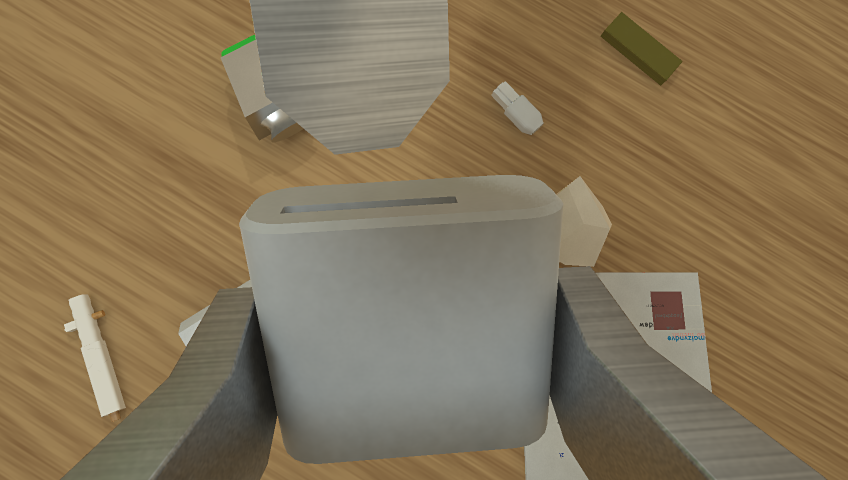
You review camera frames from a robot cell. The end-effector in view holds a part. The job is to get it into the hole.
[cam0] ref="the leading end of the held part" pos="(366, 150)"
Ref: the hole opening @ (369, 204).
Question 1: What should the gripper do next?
Twist the part 15° clockwise, as seen from its tail end. Then push it straight in.
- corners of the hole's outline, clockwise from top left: (284, 206), (455, 196), (457, 202), (279, 213)
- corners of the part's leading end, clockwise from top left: (333, 153), (396, 145), (398, 146), (334, 154)
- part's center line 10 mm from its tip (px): (359, 71)
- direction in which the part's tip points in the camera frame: [0.05, 0.92, 0.39]
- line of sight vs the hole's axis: 71°
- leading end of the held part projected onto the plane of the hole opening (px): (371, 205)
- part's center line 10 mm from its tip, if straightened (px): (359, 71)
